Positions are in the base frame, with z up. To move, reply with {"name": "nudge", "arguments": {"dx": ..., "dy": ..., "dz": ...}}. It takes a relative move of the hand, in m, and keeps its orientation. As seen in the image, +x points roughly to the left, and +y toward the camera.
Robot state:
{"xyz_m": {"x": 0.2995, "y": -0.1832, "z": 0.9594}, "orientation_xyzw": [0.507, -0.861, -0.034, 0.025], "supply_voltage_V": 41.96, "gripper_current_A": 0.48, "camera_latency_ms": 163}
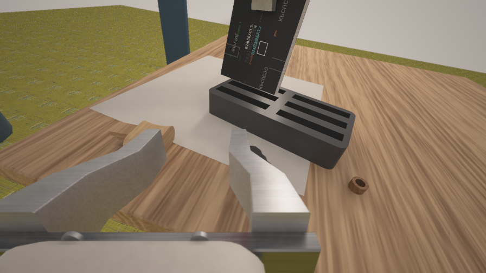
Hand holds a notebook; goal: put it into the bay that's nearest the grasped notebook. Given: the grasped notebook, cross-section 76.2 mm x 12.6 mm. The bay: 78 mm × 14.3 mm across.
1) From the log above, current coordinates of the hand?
{"x": 0.2995, "y": -0.1832, "z": 0.9594}
